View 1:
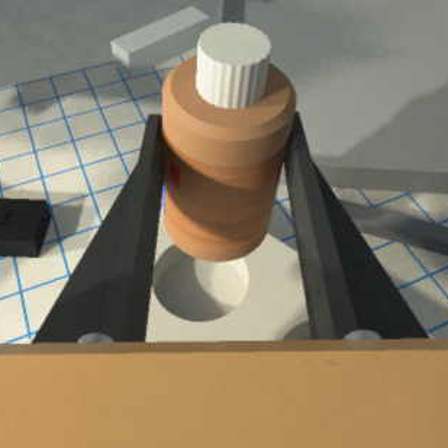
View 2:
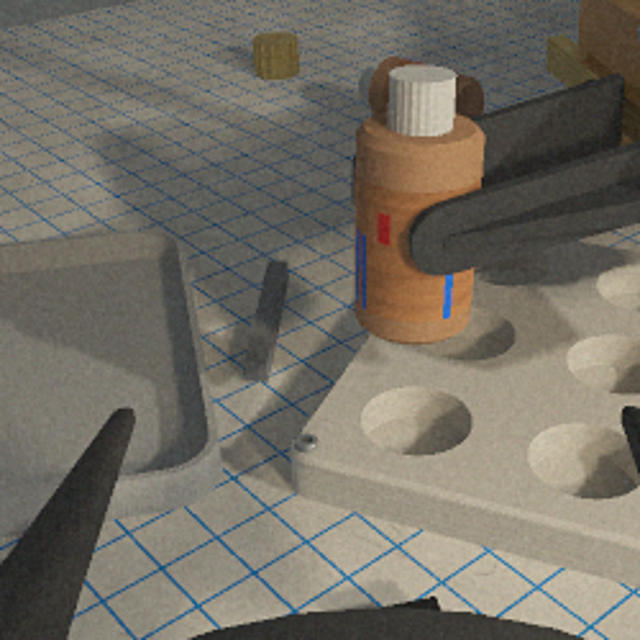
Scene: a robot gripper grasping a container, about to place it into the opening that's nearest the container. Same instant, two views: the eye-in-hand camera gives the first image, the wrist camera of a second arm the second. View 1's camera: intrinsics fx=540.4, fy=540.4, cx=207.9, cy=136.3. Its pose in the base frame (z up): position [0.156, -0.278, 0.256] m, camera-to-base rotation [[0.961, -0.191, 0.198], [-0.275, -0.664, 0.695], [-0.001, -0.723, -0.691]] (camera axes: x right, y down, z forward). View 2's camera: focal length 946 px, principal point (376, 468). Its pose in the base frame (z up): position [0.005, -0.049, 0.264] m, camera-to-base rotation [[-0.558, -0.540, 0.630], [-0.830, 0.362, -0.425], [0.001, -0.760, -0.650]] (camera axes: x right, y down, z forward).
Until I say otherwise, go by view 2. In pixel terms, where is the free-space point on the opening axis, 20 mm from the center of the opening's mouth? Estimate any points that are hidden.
(418, 362)
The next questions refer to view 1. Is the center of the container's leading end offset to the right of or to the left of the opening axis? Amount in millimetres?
Right, 5.2 mm
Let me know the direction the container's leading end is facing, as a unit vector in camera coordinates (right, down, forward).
[-0.05, 0.70, 0.71]
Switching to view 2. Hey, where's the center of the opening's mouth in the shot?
(416, 419)
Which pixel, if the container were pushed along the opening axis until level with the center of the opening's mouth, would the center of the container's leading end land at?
(409, 409)
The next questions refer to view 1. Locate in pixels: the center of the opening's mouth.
(200, 276)
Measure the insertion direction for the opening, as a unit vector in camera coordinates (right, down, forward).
[0.00, 0.72, 0.69]
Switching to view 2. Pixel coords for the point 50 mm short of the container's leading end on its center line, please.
(420, 136)
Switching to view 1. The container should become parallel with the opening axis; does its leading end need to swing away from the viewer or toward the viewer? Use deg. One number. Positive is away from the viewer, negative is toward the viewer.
-2
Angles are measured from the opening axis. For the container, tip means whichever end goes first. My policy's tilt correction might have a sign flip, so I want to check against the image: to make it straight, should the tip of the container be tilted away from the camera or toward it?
The tip should be tilted toward the camera.
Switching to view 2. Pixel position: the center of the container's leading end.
(412, 320)
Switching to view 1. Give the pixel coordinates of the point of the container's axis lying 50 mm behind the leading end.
(229, 93)
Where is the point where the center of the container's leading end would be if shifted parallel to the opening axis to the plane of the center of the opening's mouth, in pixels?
(215, 275)
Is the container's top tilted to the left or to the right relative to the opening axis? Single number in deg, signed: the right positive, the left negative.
3
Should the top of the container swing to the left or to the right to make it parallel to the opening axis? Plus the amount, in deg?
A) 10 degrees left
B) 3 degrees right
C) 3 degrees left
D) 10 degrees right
C
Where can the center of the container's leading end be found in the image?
(216, 219)
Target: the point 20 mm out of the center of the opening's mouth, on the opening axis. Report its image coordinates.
(199, 241)
